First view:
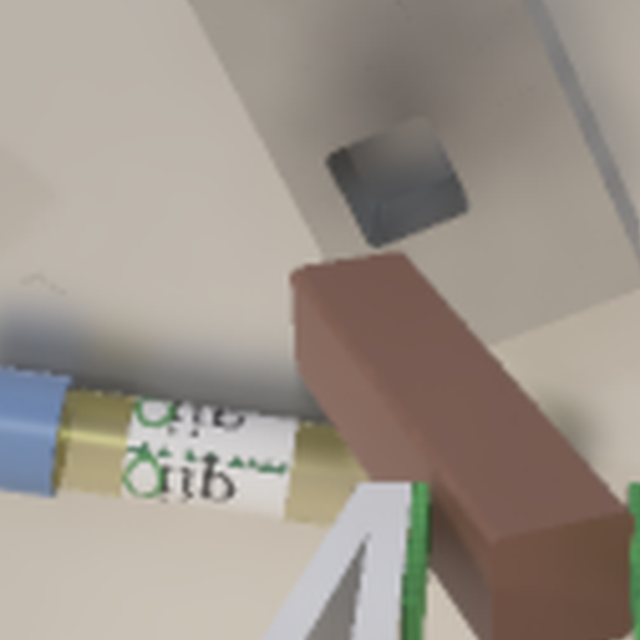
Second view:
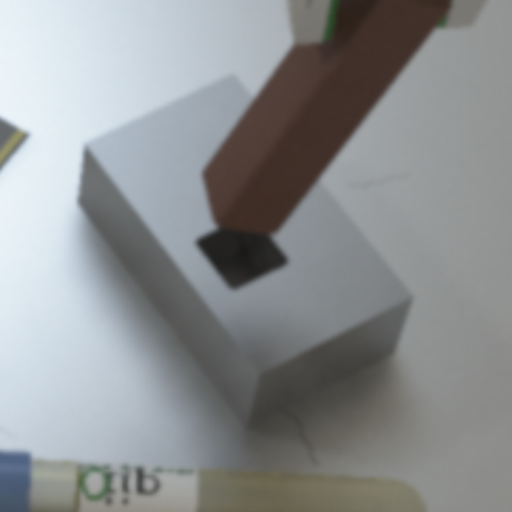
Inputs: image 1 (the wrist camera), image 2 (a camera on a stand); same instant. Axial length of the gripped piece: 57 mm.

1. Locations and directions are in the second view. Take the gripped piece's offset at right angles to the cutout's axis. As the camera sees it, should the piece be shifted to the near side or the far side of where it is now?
the far side
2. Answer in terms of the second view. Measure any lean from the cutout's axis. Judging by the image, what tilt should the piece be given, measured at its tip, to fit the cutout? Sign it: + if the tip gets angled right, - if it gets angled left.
18.5°
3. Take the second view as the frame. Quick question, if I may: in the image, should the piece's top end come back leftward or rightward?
It should come back 18.5° leftward.
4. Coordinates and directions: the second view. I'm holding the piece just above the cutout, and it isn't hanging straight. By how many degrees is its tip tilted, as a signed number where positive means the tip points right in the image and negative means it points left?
-18.5°
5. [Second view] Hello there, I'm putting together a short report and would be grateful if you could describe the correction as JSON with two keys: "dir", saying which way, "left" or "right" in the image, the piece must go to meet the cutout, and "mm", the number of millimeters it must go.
{"dir": "right", "mm": 2.3}
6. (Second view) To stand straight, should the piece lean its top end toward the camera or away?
toward
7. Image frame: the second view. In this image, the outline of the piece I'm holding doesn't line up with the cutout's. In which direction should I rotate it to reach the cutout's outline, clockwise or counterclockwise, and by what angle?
Counterclockwise, 23.0°.
